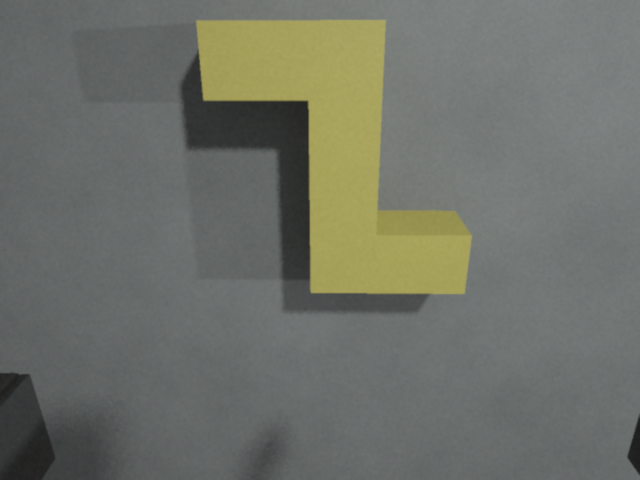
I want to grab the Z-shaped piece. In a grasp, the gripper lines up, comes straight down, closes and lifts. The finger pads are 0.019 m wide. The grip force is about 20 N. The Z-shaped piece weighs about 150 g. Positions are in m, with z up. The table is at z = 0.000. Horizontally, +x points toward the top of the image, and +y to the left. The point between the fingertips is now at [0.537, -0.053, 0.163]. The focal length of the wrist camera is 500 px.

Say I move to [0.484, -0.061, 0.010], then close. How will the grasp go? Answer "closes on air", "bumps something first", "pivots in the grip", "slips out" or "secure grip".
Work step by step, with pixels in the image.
Open fingertips: [246, 280] and [450, 278]
Their height above the table: 0.010 m
Way in: a finger hits the Z-shaped piece at [465, 282].
Answer: bumps something first

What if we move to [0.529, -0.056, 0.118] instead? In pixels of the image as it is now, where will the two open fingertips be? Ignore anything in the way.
[154, 318] and [543, 314]

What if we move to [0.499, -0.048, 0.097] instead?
[162, 362] and [475, 360]
